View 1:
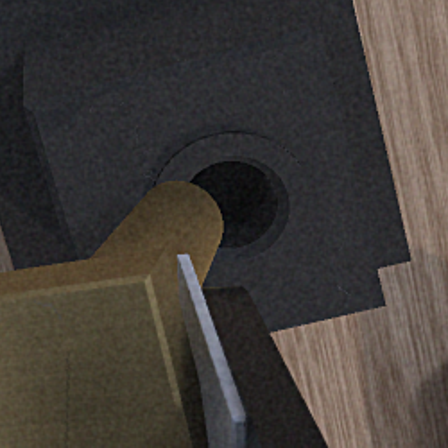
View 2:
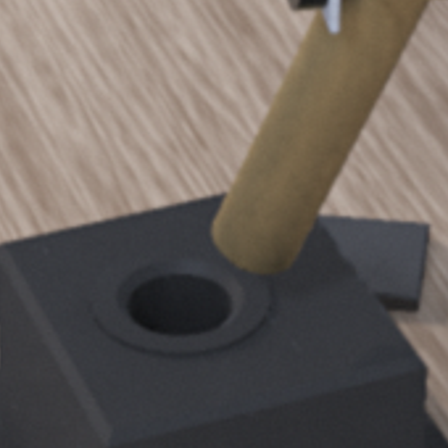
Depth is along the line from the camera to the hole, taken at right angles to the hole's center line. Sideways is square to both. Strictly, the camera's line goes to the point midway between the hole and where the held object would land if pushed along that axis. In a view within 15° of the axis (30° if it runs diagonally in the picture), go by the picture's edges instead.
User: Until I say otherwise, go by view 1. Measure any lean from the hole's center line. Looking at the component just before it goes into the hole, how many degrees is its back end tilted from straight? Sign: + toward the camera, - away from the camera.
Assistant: +18°

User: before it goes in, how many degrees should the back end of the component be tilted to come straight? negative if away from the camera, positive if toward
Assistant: -18°

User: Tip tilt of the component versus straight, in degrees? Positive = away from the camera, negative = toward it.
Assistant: +18°

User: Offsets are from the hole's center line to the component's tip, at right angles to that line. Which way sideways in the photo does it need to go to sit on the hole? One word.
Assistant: right

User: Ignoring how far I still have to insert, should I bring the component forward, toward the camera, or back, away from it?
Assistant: I should bring it back.

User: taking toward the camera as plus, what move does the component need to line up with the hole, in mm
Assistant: -7.5 mm

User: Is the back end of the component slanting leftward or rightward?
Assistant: It slants leftward.
